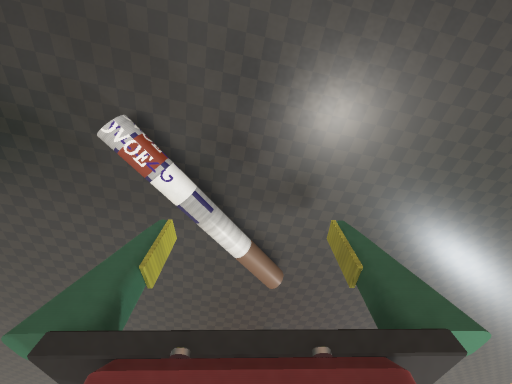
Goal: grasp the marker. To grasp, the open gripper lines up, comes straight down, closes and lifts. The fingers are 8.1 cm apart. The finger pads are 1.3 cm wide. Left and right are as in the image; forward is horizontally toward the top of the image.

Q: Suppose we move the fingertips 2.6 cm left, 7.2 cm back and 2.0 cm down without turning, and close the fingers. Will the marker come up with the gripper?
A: No

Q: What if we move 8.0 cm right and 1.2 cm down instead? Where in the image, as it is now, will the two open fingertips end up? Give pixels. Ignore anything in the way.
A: (320, 214) and (456, 214)

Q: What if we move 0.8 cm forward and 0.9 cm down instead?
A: (177, 207) and (325, 207)

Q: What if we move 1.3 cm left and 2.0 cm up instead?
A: (129, 258) and (314, 258)

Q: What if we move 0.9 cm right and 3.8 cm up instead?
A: (163, 299) and (389, 298)

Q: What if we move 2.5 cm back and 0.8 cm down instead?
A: (187, 252) and (317, 252)
